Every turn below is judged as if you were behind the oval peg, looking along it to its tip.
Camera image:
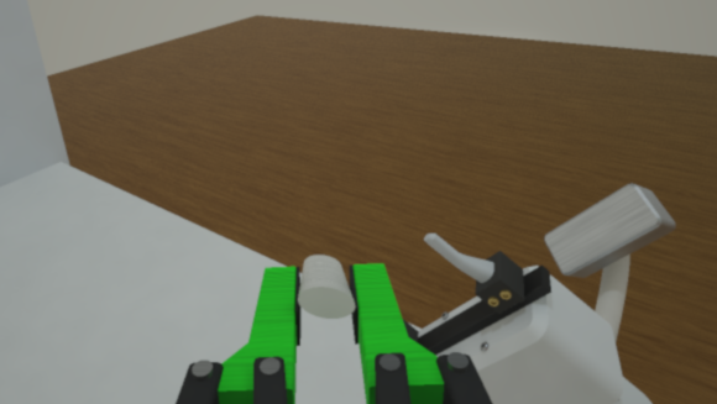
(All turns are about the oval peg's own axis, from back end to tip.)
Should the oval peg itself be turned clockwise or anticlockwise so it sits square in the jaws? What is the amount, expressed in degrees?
anticlockwise, 10°

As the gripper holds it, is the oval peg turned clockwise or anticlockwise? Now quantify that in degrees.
clockwise, 10°
